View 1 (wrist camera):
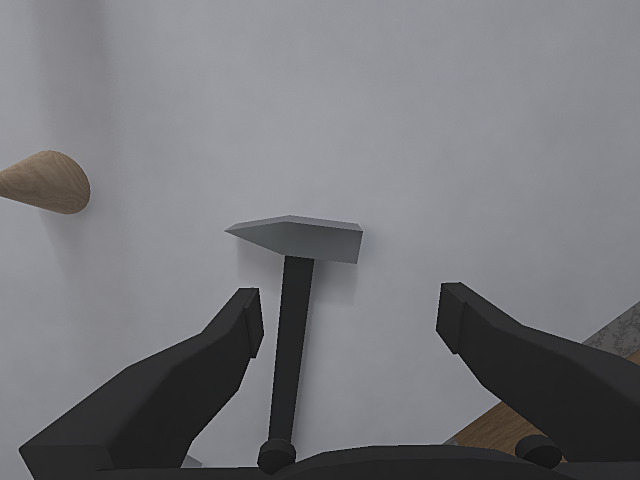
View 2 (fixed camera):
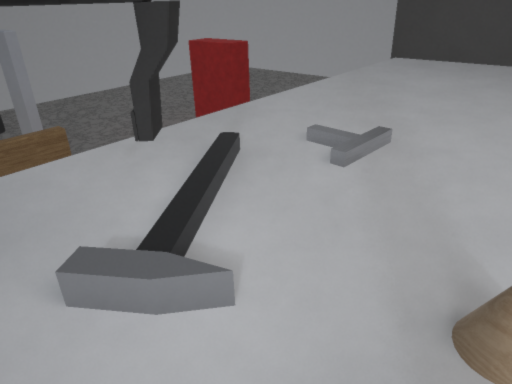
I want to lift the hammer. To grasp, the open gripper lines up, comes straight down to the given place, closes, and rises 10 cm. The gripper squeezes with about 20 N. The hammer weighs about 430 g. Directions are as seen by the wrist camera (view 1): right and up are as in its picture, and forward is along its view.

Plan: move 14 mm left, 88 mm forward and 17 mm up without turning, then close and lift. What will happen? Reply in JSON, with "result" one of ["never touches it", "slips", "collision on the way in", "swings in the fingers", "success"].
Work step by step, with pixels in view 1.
Open fingertips: [272, 256] and [364, 253]
Their height above the table: 7 mm
Way in: clear.
The fingers overlap it by 18 mm from their tips.
Width at the pads: 62 mm
Once gripped, the pads press on it about 10° from head-on.
Weight: about 430 g
Center of mass: [303, 259], 10 mm horizontally from the middle of where it's gripped
The pads can hold that.
Answer: {"result": "success"}
